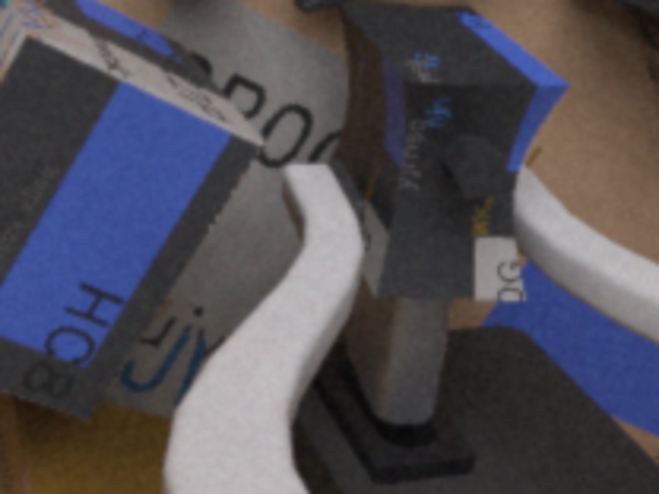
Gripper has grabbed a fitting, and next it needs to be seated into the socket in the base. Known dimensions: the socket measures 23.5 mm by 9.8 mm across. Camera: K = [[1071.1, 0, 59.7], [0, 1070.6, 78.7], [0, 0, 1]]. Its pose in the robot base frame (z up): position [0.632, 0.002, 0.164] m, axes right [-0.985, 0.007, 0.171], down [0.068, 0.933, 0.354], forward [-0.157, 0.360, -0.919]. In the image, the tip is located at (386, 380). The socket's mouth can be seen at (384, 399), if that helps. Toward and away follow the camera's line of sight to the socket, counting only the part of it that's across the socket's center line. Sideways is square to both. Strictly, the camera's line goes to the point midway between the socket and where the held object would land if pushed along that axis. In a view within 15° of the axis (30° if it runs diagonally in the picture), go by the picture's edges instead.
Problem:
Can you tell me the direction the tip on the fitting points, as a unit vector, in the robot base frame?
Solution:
[0.03, 1.00, 0.00]
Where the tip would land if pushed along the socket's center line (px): (384, 399)
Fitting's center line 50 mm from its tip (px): (432, 98)
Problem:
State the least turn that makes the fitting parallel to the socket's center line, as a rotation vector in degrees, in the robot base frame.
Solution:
[0, 0, 2]
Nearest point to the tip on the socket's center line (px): (386, 380)
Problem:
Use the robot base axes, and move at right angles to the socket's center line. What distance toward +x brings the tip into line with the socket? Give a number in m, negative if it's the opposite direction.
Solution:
0.0000
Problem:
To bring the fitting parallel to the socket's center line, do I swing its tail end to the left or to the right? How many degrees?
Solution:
Left, 1°
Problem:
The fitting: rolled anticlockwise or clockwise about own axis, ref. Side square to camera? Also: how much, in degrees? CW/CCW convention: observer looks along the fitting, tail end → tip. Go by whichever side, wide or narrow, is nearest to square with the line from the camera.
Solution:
Anticlockwise, 22°
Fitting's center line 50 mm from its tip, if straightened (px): (423, 98)
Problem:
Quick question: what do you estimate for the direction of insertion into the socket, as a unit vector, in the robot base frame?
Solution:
[0.01, 1.00, 0.00]
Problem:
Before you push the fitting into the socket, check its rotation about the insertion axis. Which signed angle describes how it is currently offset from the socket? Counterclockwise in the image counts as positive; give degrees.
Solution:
-9°
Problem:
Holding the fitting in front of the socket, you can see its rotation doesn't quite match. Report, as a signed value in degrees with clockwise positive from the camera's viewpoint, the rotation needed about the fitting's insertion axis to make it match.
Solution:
-9 degrees
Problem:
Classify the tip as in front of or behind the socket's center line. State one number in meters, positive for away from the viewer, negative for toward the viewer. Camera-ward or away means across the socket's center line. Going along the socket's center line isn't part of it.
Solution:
0.0000
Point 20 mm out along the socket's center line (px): (397, 295)
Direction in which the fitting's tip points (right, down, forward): [-0.03, 0.93, 0.36]
